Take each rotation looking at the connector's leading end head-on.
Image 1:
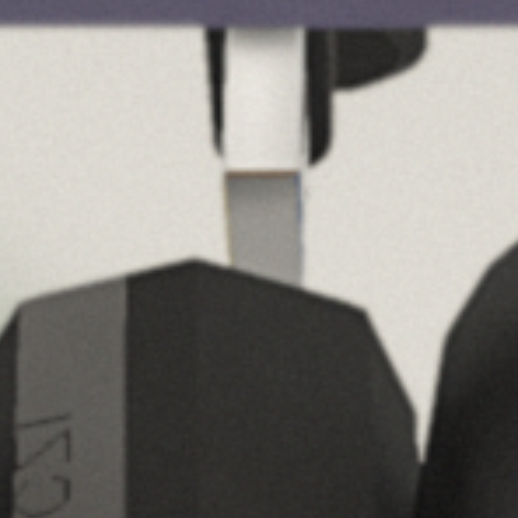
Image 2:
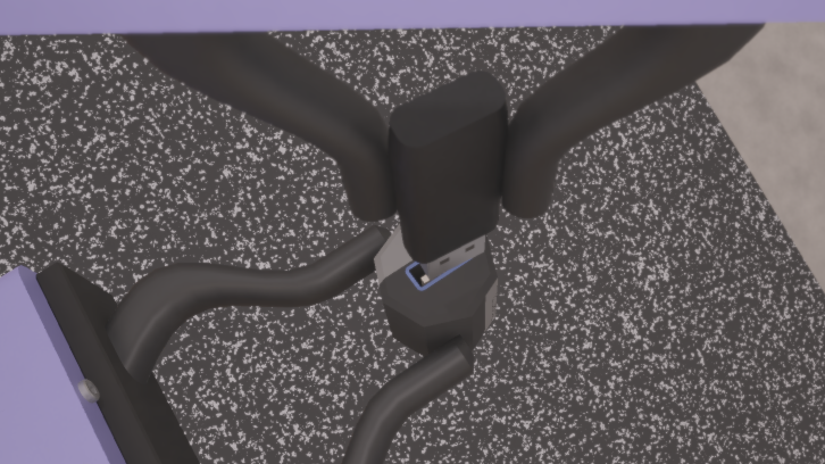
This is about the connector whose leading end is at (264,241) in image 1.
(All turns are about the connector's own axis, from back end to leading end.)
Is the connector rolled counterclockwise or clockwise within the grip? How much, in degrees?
clockwise, 28 degrees

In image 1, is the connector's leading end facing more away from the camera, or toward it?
toward

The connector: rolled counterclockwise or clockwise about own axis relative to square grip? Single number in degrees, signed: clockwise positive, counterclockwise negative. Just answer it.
28
